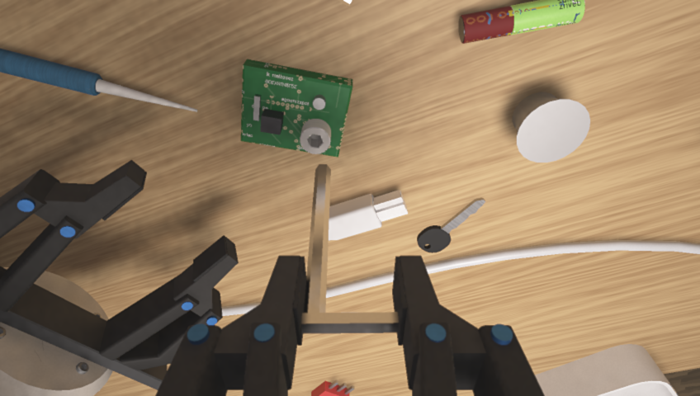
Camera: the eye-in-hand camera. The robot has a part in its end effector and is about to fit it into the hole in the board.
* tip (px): [323, 168]
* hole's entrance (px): [315, 141]
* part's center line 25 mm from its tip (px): [320, 214]
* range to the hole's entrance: 16.8 cm
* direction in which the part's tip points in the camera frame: [-0.01, -0.70, 0.71]
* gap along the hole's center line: 16.4 mm
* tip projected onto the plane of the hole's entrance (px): [325, 148]

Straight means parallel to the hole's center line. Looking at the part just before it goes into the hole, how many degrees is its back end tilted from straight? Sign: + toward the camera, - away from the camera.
-7.4°

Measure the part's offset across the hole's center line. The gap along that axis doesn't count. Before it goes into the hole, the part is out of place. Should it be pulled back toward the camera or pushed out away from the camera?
Pulled back

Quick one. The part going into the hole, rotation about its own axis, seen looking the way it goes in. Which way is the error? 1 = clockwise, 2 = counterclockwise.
2

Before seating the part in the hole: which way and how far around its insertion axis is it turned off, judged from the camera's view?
counterclockwise 11.0°

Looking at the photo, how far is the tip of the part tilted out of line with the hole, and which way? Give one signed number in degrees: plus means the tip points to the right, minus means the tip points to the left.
-1.6°

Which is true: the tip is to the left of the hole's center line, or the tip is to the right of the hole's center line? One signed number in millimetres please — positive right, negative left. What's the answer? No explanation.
4.7

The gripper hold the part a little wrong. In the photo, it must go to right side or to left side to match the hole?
Left side
